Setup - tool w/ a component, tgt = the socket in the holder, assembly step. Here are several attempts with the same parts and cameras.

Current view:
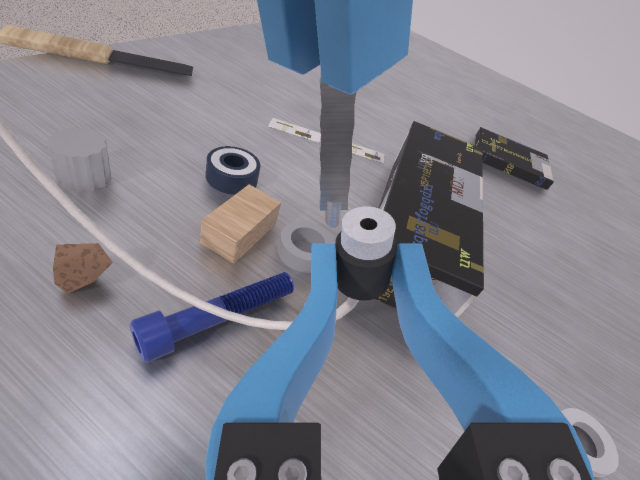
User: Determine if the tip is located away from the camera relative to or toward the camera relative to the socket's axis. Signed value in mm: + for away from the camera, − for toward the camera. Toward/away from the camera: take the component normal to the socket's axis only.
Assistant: -5.6

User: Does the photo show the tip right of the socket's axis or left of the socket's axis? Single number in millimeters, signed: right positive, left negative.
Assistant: -9.1

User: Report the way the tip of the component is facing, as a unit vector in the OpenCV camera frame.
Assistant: [0.00, 0.69, 0.73]

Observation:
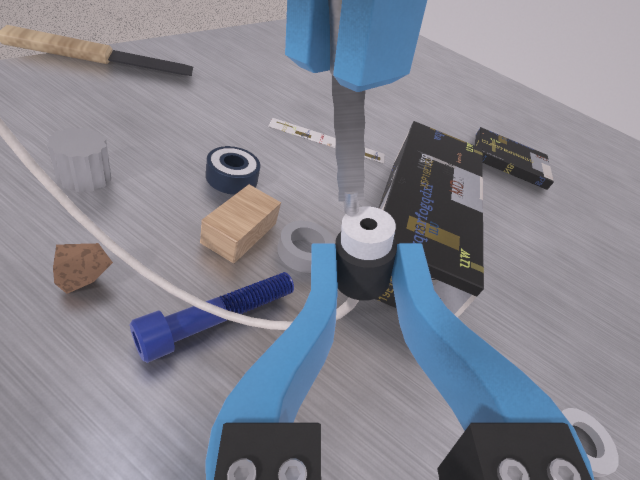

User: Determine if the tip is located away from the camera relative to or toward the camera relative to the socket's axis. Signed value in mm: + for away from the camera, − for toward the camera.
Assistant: 3.2

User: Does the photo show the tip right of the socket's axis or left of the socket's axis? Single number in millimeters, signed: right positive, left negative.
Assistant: -4.9

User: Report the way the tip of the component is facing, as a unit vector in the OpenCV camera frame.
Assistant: [0.08, 0.65, 0.76]

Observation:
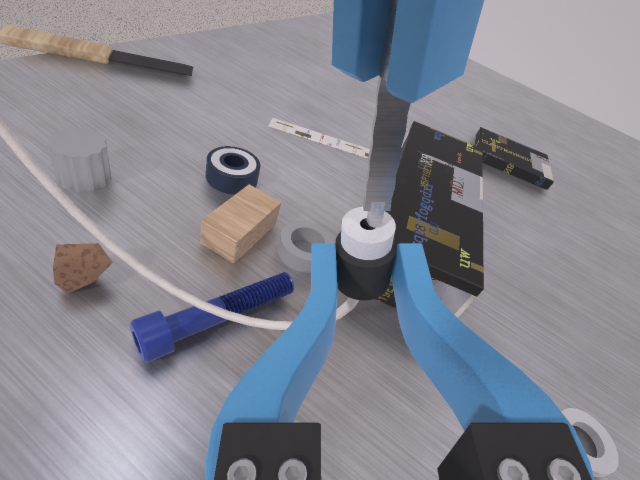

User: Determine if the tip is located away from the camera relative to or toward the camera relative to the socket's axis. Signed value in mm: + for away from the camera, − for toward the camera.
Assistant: -0.5

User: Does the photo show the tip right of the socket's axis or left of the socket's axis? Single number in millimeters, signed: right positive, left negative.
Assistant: 1.4

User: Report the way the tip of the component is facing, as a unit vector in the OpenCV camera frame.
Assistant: [-0.01, 0.68, 0.74]

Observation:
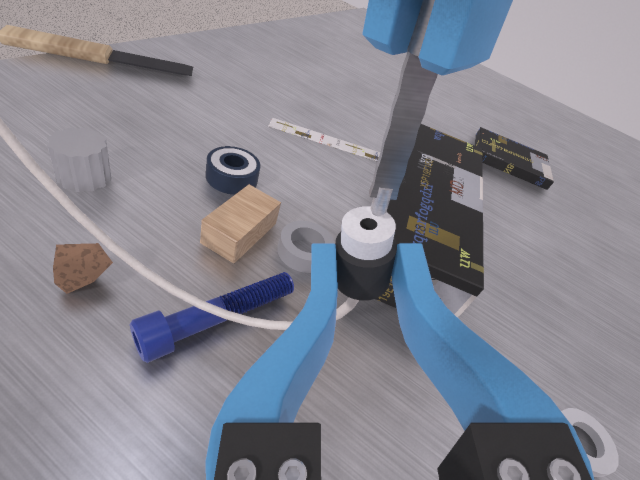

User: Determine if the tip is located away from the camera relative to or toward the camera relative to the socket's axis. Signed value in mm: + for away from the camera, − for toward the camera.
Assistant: 0.6

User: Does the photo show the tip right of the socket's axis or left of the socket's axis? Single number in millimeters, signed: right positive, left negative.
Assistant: 1.9

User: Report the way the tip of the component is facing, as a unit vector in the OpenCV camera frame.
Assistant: [-0.13, 0.73, 0.67]

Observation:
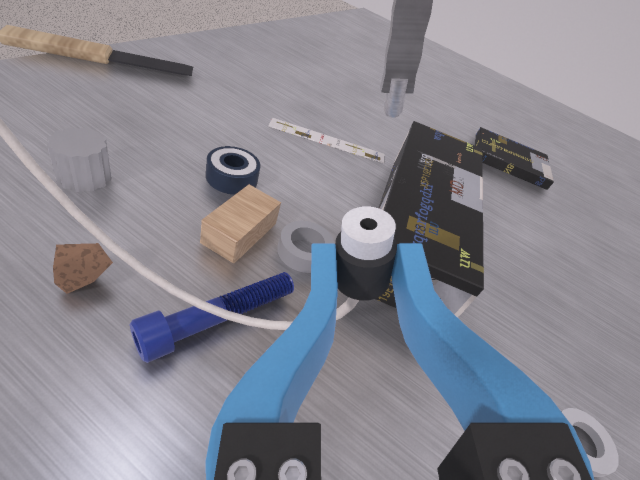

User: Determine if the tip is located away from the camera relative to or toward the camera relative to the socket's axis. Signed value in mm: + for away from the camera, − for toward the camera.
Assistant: 5.4

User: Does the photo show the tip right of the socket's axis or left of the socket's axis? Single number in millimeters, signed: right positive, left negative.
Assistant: 2.0

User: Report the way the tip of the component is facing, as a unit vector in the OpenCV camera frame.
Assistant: [-0.03, 0.66, 0.75]

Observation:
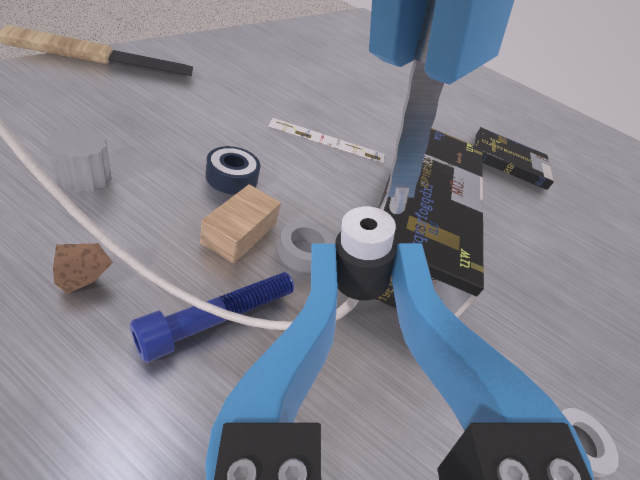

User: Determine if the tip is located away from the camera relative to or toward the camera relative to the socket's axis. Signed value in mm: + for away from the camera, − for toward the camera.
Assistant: 4.8

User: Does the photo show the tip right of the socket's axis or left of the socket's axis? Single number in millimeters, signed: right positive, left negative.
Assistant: 6.7

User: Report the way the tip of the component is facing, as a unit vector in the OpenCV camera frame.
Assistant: [-0.04, 0.70, 0.71]

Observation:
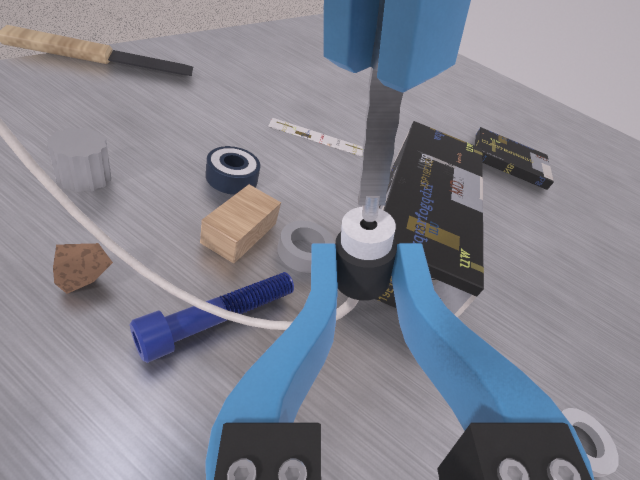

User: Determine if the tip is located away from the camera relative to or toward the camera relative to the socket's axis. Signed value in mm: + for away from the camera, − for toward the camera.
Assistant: 0.0

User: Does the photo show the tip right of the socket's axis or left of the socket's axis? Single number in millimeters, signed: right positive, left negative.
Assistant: 0.0

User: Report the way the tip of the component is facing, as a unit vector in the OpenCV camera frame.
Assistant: [0.00, 0.69, 0.73]

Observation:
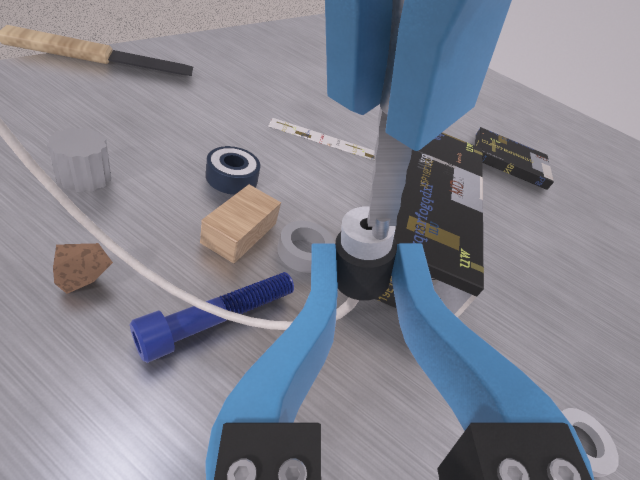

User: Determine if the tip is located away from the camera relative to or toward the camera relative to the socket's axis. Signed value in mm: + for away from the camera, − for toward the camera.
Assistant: -4.7

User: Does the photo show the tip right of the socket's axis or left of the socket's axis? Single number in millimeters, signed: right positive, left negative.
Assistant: 3.2

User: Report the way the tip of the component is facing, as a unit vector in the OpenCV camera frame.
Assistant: [0.04, 0.54, 0.84]
